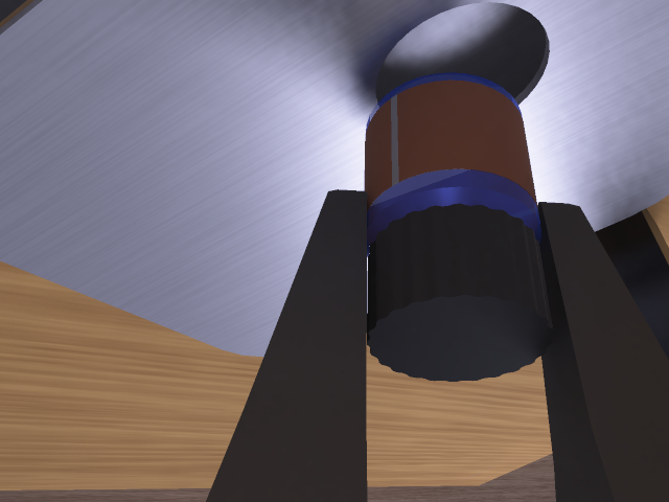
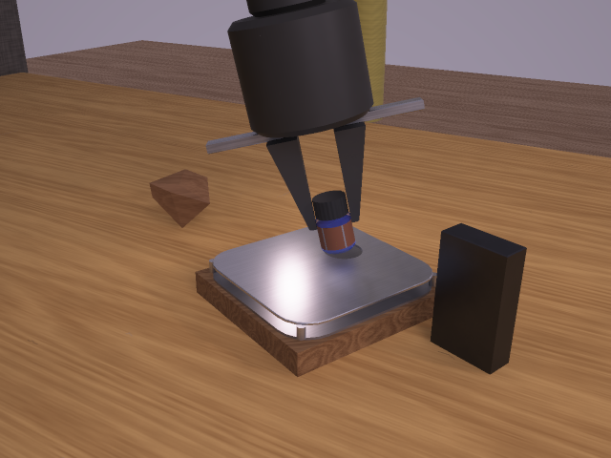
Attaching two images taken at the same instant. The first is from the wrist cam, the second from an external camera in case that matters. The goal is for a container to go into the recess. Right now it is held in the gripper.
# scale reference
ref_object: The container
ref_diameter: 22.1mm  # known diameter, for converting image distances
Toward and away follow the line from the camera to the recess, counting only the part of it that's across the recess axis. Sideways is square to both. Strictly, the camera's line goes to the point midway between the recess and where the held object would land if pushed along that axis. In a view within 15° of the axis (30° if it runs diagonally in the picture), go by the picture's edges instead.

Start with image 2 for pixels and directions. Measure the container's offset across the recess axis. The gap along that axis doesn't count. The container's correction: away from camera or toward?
Away from the camera.

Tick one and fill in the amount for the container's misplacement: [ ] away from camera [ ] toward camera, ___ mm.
Toward camera, 5.1 mm

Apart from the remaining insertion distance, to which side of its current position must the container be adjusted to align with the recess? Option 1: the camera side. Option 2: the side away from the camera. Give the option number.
2

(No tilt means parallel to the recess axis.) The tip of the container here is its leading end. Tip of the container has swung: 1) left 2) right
2

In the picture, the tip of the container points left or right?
right

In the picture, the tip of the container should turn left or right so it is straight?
left

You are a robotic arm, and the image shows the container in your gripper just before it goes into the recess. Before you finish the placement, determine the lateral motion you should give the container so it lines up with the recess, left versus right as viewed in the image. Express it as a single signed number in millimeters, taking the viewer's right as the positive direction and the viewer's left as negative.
+2.7 mm

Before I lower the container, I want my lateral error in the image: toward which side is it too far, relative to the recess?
The left.
